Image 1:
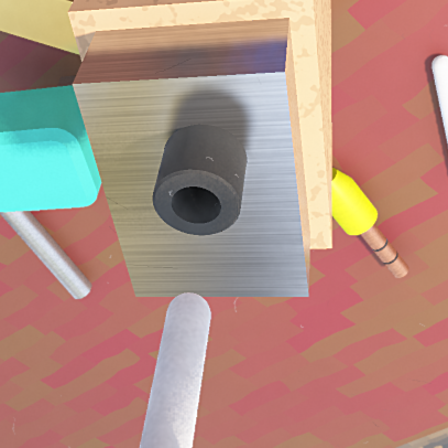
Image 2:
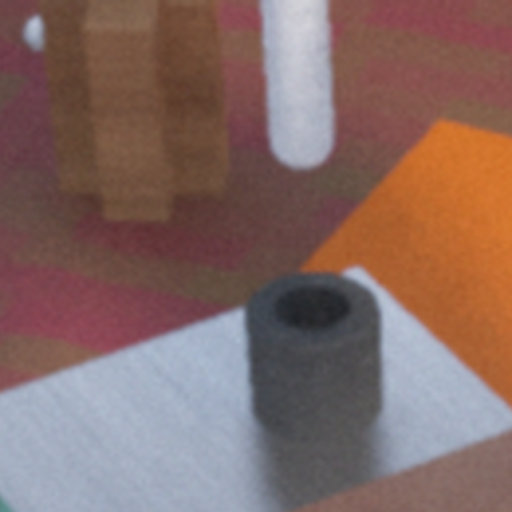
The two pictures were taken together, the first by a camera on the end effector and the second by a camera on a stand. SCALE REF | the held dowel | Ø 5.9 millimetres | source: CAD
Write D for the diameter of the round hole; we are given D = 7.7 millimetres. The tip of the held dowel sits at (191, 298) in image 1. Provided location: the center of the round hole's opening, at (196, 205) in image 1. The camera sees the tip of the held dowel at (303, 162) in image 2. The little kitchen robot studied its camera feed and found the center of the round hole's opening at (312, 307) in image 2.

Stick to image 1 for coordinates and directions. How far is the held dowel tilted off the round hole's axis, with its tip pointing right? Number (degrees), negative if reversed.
0

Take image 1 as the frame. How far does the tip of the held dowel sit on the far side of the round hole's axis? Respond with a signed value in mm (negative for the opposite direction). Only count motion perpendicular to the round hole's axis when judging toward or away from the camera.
+0.4
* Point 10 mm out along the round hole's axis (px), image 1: (186, 253)
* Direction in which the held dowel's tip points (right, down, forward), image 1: [0.13, -0.61, 0.78]
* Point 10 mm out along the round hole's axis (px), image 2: (307, 219)
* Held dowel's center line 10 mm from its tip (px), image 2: (298, 67)
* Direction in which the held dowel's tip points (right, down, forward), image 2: [0.02, 0.70, 0.71]
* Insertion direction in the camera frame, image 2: [0.02, 0.70, 0.71]
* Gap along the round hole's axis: 17.4 mm
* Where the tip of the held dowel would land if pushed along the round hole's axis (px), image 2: (312, 318)
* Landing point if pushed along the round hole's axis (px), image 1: (207, 209)
